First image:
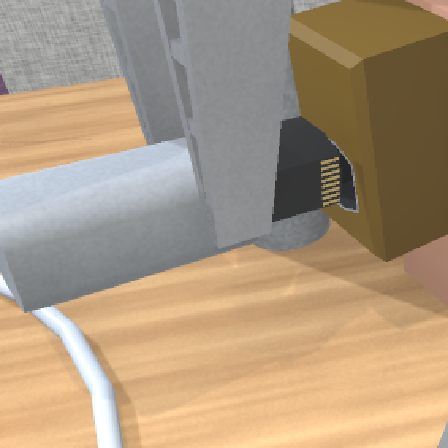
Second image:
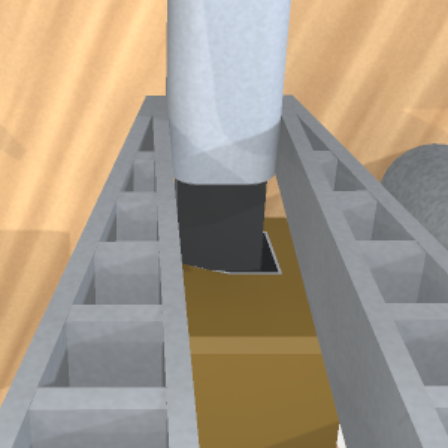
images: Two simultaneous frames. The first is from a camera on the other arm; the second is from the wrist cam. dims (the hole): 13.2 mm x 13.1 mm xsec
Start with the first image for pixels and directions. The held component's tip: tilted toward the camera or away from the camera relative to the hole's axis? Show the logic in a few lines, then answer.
If it were straight, the held component would be seen about 68° from end-on
It's seen about 63° from end-on
Its back end leans 68 - 63 = 5° toward the camera, so its tip points away from the camera
So: Away
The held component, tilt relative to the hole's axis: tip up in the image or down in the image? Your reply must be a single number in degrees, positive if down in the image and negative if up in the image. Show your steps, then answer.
Tip at [322, 163]
50 mm back along its center line: [29, 242]
If it were straight, that would be at [40, 271]
The difference has a component of 29.8 px up in the image
At about 7.05 px/mm, that's 29.8 / 7.05 = 4.2 mm
Its back end leans asin(4.2 / 50) = 5° that way, so its tip points down in the image
So: 5
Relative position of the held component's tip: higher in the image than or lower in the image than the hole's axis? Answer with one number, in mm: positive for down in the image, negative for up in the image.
-2.7
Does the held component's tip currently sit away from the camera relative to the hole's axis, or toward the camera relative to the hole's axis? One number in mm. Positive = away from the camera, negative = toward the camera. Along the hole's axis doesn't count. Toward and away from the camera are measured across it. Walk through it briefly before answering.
The first image: tip at [322, 163], hole at [336, 174]
The second image: tip at [214, 245], hole at [233, 251]
Let g be the gap along the axis, d the offset away from the first image's camera, and s the offset downward in the first image
s ≈ -2.7 mm
In the first image it looks 1.6 mm out along the axis: 0.92 g + 0.38 d = 1.6
In the second image it looks -3.0 mm across the axis (right is positive): 0.75 d - 0.66 s = -3.0
Solving: g = 4.4 mm, d = -6.4 mm
So: -6.4
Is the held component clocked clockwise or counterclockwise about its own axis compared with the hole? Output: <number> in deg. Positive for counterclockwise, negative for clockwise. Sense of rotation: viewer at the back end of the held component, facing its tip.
-1
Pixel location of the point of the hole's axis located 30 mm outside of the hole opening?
[188, 232]
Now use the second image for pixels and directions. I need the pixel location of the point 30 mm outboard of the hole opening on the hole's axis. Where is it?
[244, 86]
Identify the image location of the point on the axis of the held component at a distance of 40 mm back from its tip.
[225, 13]
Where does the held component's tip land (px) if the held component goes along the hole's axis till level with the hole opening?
[213, 269]
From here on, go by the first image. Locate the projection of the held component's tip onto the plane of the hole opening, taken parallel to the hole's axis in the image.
[343, 155]
